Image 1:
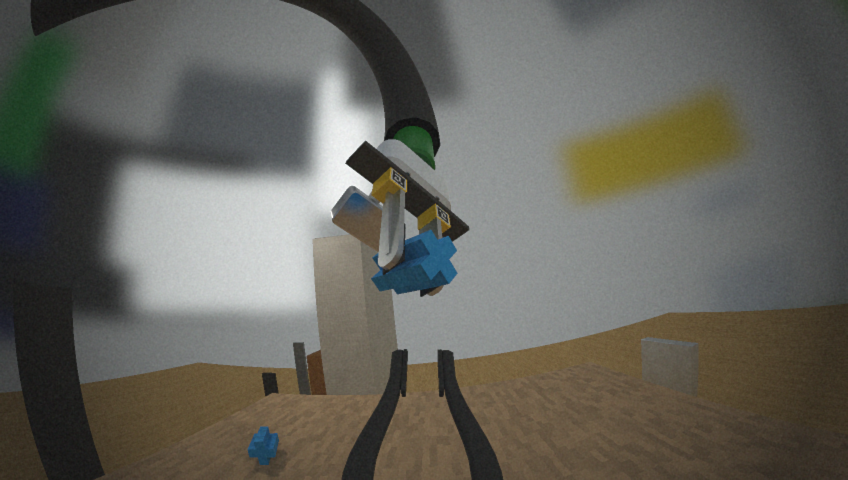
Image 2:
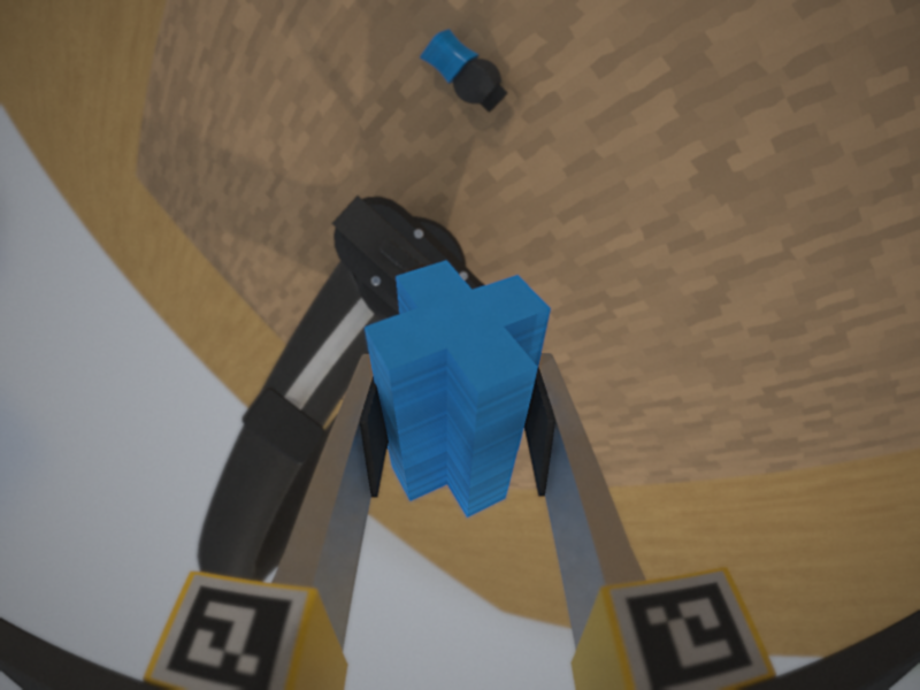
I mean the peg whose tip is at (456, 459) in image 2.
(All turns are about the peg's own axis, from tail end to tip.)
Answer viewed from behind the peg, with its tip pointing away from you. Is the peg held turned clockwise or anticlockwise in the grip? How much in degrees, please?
28 degrees anticlockwise
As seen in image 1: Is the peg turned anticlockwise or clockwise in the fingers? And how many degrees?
28 degrees clockwise
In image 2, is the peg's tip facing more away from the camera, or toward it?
Away
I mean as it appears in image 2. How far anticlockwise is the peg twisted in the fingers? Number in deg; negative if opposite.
28
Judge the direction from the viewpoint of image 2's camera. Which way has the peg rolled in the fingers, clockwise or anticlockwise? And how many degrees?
28 degrees anticlockwise
